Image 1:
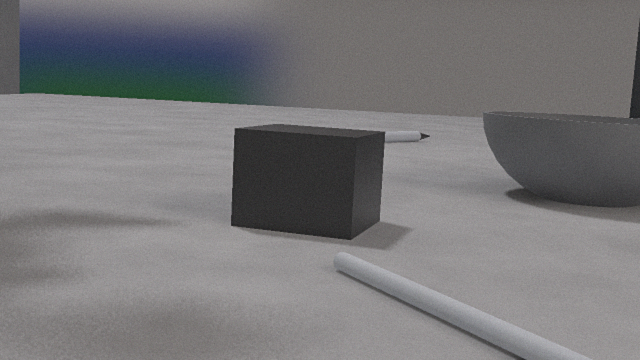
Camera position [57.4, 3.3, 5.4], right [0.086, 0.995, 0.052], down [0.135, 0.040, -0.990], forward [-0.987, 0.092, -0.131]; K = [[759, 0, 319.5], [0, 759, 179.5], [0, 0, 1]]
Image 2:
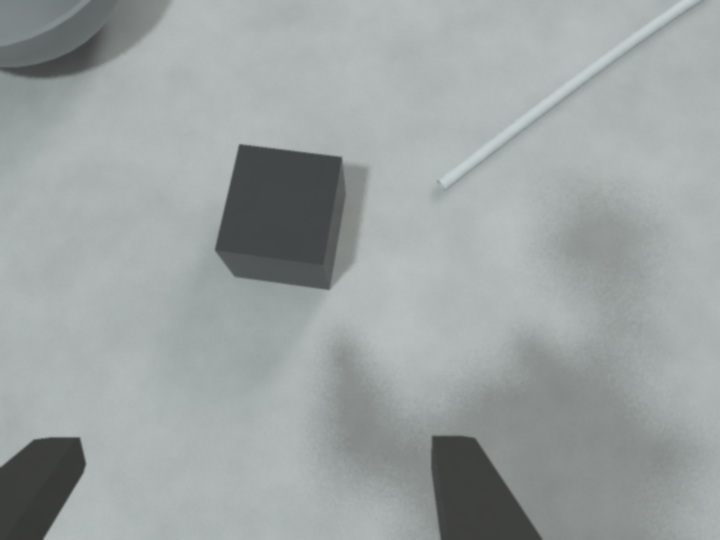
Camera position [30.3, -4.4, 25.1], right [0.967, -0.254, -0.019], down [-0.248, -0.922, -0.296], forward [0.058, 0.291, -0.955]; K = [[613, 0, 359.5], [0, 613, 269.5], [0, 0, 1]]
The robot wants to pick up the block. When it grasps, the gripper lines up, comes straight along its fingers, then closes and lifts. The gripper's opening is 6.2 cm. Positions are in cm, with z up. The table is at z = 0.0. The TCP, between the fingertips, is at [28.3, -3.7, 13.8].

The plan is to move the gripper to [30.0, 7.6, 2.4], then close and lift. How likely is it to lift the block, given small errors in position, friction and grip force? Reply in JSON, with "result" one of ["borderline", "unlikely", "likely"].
{"result": "likely"}

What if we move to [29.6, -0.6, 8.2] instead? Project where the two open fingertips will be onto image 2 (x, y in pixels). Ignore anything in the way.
[204, 329] and [425, 328]

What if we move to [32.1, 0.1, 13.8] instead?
[249, 209] and [561, 206]

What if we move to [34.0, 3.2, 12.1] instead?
[310, 101] and [567, 98]
